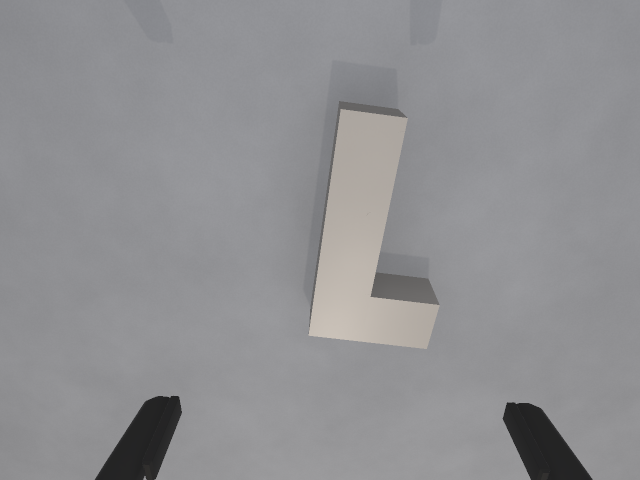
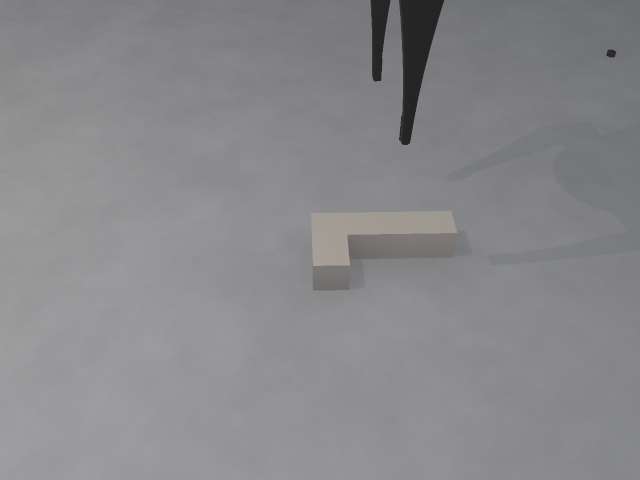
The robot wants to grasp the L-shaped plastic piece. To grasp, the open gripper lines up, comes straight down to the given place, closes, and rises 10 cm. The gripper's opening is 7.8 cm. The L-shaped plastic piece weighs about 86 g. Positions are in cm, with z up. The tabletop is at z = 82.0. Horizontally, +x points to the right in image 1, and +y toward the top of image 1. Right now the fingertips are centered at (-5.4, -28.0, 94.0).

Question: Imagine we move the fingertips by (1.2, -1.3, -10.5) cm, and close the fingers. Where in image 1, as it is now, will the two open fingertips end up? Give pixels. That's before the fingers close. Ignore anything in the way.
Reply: (277, 256) and (440, 258)

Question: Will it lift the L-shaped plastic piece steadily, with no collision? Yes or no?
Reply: Yes
